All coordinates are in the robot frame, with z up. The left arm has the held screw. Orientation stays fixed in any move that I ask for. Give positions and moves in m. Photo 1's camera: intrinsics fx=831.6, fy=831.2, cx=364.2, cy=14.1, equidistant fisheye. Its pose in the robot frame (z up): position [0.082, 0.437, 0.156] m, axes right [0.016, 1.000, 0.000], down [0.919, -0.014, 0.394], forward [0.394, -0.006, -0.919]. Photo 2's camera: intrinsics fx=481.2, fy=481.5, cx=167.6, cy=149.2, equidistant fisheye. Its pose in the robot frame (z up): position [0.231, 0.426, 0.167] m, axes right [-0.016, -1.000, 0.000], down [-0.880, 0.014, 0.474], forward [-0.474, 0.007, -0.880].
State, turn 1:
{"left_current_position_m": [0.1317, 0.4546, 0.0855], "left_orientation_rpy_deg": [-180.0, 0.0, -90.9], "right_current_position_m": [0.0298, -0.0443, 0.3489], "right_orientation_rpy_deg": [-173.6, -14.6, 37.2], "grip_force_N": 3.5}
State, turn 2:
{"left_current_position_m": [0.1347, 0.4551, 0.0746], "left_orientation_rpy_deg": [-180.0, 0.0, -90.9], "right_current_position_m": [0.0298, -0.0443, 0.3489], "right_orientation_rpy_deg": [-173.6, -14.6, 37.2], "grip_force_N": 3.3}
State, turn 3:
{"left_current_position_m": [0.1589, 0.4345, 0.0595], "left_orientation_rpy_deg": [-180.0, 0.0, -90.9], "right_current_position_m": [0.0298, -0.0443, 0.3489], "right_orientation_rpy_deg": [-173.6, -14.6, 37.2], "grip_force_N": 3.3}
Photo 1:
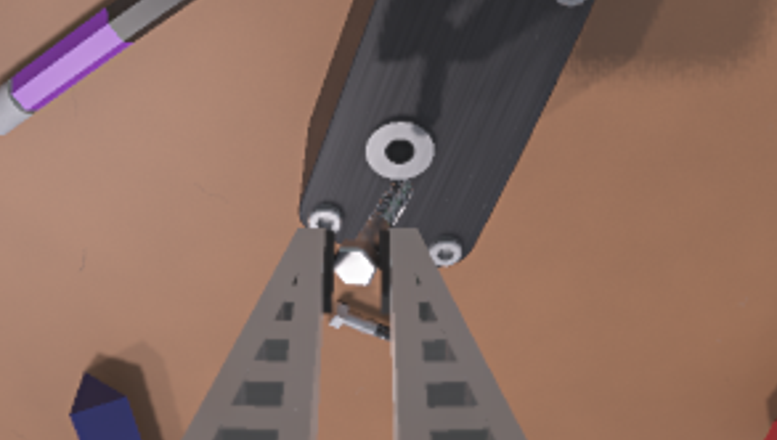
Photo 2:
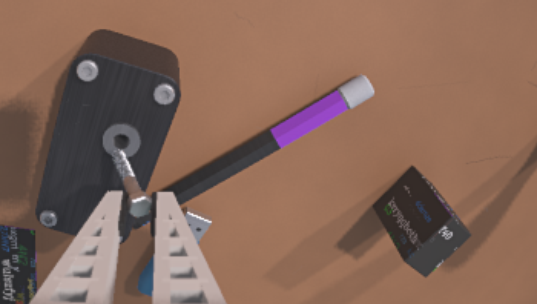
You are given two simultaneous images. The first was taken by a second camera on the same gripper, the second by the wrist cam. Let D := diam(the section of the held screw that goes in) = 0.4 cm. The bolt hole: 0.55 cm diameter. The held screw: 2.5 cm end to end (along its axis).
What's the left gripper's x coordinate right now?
0.1589 m
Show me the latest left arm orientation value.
[-180.0, 0.0, -90.9]
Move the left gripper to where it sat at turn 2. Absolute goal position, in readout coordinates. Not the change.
[0.1347, 0.4551, 0.0746]
